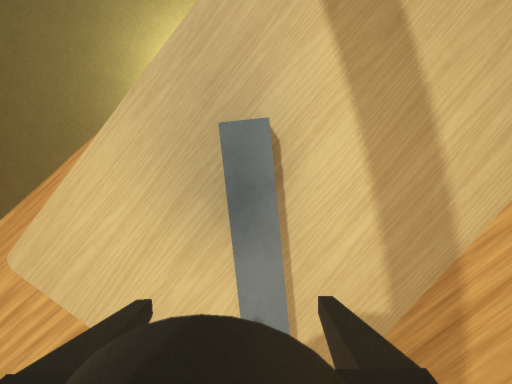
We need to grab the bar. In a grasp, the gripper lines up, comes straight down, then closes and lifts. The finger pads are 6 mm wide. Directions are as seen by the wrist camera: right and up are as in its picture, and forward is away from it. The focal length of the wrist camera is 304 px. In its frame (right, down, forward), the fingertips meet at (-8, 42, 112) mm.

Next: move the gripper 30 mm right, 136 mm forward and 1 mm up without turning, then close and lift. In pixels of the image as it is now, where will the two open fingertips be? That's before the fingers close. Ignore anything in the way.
(246, 242) and (320, 240)

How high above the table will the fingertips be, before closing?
15 mm

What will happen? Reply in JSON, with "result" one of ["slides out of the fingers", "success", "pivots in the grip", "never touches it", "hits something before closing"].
{"result": "hits something before closing"}
